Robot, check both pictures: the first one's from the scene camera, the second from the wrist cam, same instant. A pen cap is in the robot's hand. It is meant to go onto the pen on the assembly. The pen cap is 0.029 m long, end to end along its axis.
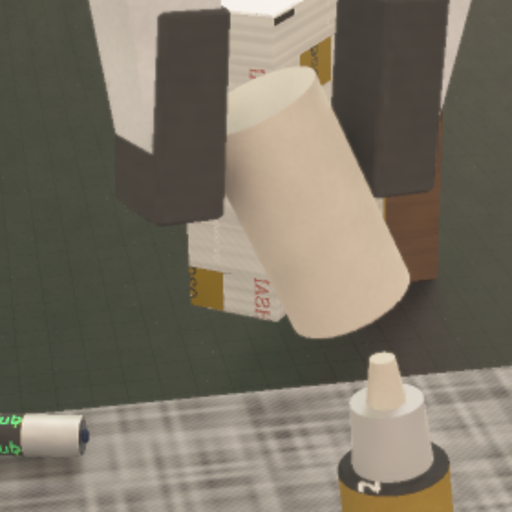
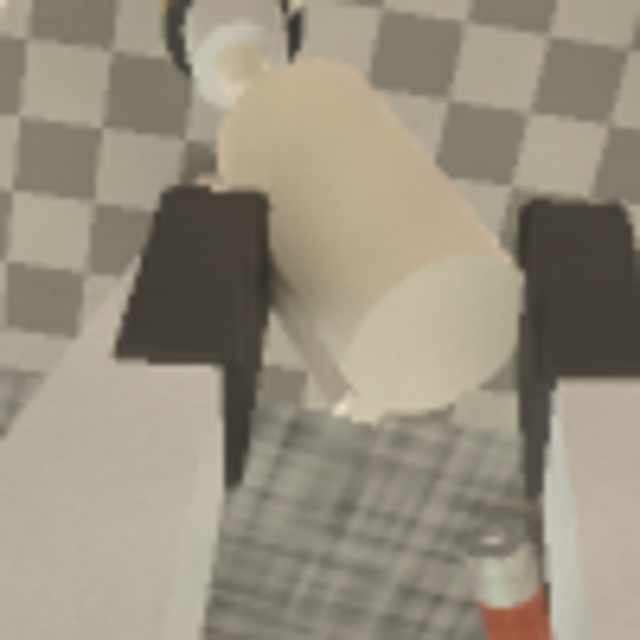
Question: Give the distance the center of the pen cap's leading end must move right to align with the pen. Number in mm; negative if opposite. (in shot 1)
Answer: 3.1
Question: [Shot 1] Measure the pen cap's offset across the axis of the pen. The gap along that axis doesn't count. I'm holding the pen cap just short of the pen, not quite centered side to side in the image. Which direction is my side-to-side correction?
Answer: Rightward.
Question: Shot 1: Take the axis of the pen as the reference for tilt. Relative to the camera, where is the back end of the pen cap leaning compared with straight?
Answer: Toward the camera
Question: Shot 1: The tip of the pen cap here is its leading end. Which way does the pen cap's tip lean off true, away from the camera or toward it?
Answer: Away
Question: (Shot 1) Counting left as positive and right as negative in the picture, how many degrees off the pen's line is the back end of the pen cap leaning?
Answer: 18°
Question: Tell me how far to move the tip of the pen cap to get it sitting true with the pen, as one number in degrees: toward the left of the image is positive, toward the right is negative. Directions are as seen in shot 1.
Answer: 18°
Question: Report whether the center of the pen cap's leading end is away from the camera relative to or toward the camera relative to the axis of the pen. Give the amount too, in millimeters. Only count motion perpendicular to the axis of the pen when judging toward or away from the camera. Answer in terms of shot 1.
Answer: Toward, 2.6 mm
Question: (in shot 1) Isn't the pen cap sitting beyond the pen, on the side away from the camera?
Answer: No
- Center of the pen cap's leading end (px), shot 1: (351, 302)
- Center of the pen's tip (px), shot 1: (382, 358)
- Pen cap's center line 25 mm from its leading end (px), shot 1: (267, 129)
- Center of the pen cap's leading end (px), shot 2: (297, 133)
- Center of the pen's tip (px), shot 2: (245, 95)
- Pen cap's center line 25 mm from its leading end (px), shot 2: (419, 306)
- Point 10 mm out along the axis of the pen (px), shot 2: (253, 144)
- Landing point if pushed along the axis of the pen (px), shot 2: (286, 86)
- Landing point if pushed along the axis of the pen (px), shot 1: (359, 369)
